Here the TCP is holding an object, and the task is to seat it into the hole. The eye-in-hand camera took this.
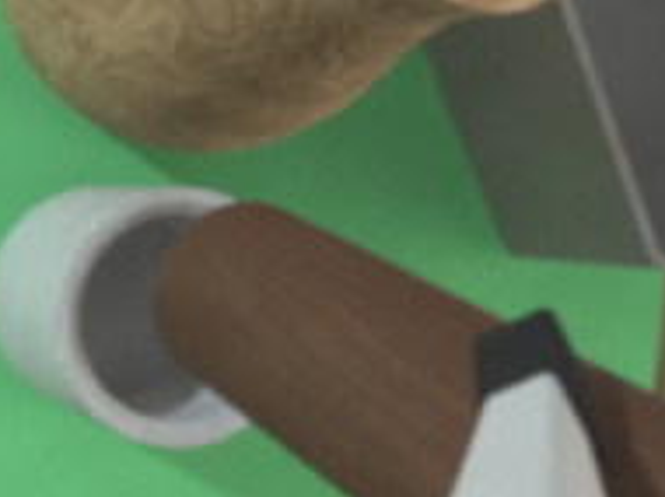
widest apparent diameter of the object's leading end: 163 px
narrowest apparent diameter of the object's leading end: 140 px
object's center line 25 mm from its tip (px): (309,337)
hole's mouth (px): (185,320)
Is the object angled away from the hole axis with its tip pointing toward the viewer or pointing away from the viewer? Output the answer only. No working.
toward
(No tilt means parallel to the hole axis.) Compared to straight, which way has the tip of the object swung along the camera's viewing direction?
Toward the camera
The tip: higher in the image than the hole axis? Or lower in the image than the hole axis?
higher
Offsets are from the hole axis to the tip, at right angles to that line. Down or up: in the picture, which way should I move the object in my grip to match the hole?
down
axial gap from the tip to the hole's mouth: 1.2 cm
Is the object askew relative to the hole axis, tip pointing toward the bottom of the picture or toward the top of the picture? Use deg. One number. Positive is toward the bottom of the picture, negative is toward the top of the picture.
-11.5
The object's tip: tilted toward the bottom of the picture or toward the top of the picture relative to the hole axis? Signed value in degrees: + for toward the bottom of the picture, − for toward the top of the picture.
-11.5
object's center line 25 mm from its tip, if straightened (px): (301,301)
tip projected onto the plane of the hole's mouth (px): (206,285)
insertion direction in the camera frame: [-0.52, -0.15, 0.84]
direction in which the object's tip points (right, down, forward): [-0.56, -0.35, 0.75]
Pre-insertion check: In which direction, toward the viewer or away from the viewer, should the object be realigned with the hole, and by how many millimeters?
Toward the viewer, 3 mm
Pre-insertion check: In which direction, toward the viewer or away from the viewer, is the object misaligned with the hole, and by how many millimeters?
Away from the viewer, 3 mm
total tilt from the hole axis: 13.3°
